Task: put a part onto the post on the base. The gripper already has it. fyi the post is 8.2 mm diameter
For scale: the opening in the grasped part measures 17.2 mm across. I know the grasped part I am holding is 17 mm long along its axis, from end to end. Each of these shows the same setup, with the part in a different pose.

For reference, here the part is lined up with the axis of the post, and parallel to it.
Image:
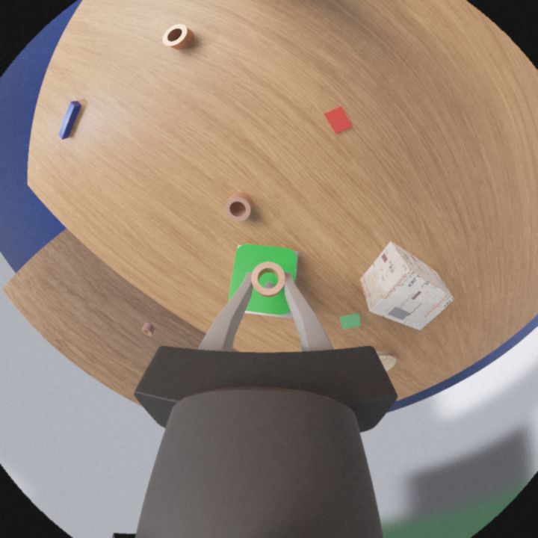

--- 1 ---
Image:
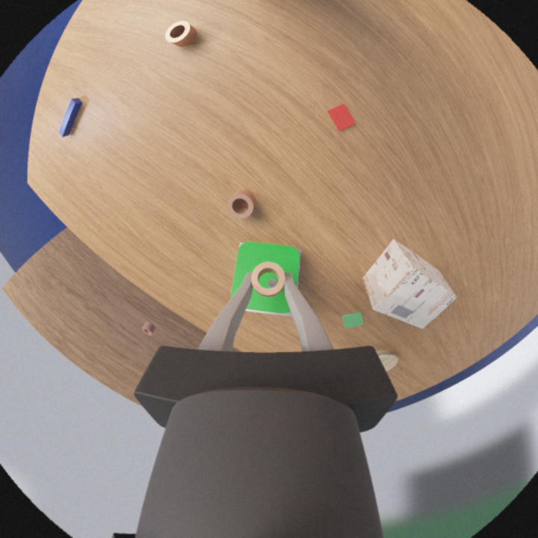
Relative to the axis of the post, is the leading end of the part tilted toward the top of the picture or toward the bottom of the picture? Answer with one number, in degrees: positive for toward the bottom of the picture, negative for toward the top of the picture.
0.0
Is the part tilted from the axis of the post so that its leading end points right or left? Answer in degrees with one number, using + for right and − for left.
0.0
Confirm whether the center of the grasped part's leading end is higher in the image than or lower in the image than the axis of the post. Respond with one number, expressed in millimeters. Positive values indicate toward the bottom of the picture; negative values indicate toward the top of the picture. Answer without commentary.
1.7
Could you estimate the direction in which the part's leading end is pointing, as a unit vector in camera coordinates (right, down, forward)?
[0.01, 0.24, 0.97]

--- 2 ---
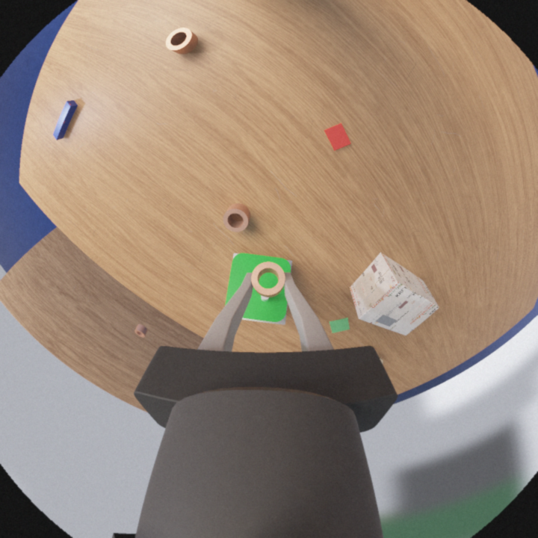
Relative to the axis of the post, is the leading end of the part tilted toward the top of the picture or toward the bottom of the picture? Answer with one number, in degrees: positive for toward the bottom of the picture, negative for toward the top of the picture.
0.7
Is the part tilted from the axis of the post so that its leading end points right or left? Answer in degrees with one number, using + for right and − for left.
3.6
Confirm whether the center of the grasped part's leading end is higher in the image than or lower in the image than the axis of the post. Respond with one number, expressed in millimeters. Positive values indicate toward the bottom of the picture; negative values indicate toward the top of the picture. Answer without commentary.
-8.4
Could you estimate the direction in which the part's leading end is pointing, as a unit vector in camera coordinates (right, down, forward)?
[0.01, 0.24, 0.97]

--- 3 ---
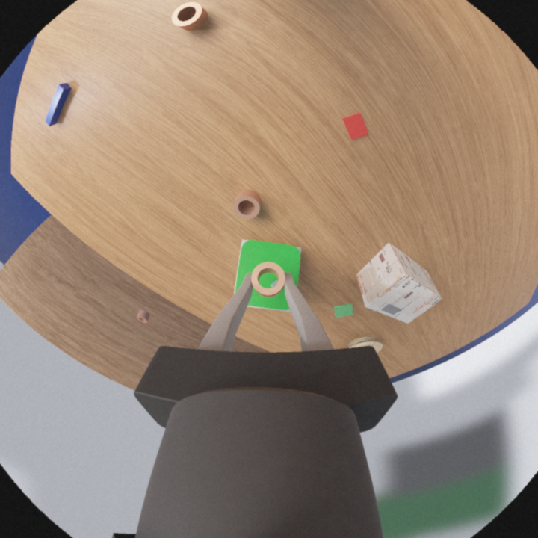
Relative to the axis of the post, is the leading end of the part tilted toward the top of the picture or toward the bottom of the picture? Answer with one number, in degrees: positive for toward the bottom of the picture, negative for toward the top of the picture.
7.0
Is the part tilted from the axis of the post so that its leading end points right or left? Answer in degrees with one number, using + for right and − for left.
4.7
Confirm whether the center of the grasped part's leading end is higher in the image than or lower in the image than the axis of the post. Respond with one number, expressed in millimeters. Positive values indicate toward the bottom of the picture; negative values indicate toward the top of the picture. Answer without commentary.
-0.9
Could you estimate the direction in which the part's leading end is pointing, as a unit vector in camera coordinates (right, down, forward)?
[0.01, 0.24, 0.97]

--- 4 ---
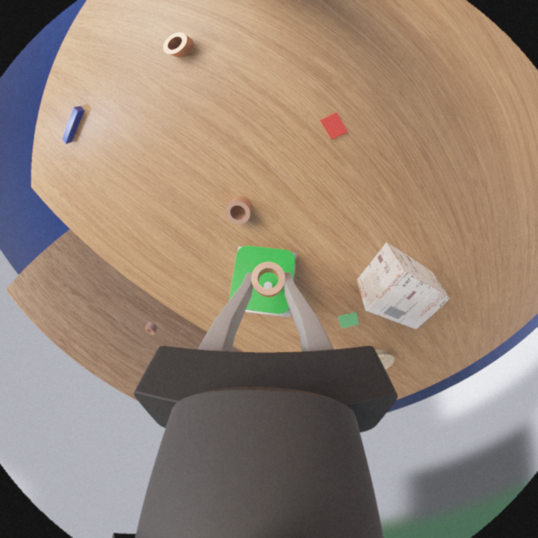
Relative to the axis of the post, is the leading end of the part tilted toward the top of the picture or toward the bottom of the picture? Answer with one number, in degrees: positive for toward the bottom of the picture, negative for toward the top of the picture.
0.1
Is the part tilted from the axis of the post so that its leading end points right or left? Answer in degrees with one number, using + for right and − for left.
-0.5
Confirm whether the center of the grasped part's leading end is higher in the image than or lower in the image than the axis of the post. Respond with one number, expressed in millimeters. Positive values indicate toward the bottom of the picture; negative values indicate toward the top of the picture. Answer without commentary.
1.5
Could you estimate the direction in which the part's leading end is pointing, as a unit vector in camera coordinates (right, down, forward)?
[0.01, 0.24, 0.97]

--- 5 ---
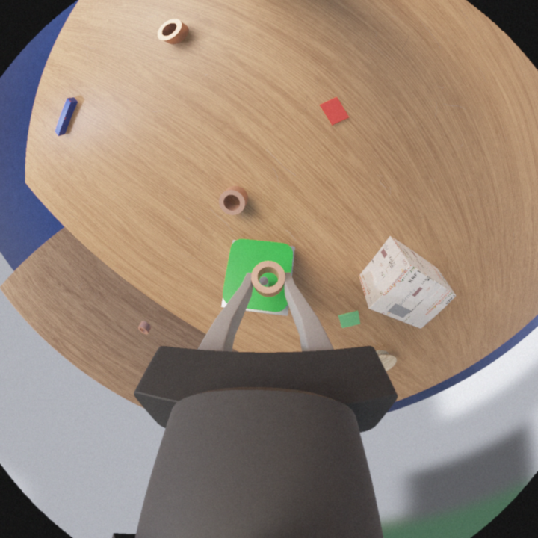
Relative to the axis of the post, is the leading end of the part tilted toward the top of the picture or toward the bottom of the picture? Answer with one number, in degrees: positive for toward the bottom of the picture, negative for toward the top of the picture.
3.6
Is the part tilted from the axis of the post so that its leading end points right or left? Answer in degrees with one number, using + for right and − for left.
0.2
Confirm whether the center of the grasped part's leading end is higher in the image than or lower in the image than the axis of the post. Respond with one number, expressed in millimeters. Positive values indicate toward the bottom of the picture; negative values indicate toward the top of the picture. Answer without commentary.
3.0
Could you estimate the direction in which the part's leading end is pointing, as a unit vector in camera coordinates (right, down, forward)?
[0.02, 0.30, 0.95]

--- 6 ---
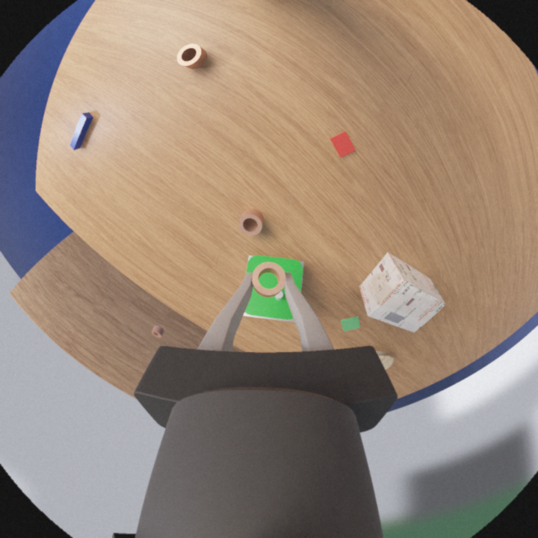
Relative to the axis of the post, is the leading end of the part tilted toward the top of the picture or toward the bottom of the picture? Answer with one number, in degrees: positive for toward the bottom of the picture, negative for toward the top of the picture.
-0.2
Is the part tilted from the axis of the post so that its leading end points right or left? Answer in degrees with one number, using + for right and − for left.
-3.9
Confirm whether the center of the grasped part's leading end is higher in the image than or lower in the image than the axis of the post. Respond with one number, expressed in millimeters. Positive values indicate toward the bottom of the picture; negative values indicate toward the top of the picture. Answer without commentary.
-4.9
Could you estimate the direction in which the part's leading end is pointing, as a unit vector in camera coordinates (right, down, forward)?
[-0.06, 0.24, 0.97]

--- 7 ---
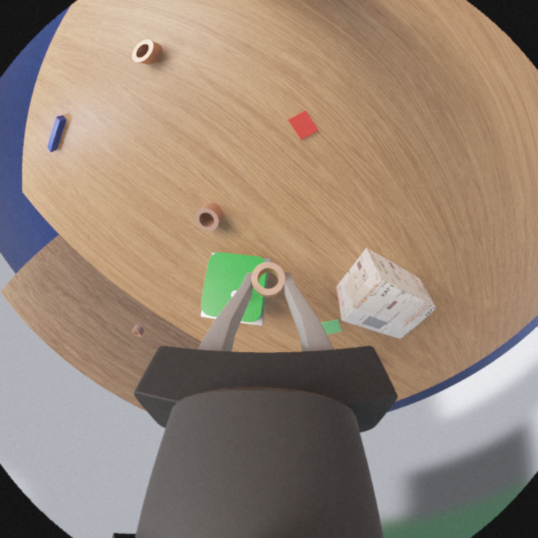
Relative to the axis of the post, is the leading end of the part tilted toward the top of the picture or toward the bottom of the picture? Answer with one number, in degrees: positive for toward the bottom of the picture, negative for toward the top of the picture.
0.0
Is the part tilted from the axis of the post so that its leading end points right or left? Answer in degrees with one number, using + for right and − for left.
0.0
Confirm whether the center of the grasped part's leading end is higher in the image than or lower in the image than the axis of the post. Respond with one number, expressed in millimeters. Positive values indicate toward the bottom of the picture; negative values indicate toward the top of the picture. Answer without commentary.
-8.4
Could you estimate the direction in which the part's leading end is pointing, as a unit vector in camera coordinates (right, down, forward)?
[0.01, 0.24, 0.97]
